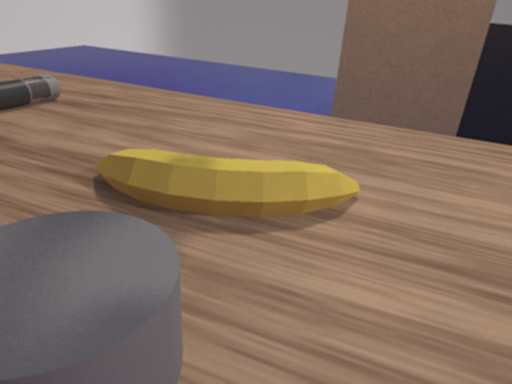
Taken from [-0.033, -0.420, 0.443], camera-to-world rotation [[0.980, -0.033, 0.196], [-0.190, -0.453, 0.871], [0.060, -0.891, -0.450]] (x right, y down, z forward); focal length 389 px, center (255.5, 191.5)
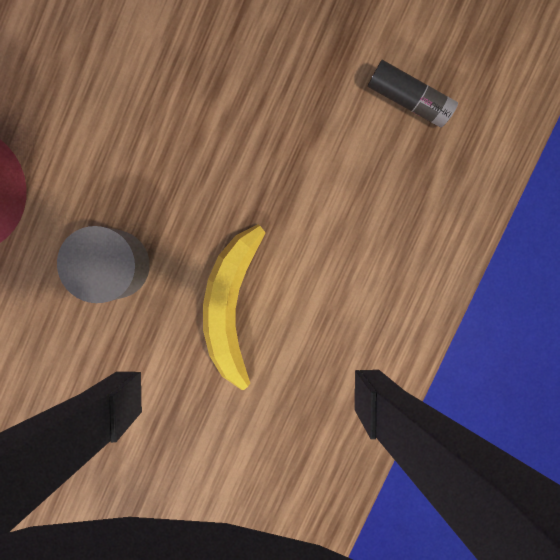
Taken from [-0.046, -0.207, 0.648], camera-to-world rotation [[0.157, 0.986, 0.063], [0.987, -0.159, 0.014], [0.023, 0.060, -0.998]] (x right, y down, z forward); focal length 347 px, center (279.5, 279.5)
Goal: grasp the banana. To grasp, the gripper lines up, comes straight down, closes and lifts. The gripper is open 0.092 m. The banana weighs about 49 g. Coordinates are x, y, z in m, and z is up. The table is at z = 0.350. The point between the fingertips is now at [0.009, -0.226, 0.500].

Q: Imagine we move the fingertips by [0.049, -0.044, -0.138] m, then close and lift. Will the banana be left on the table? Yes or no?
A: Yes
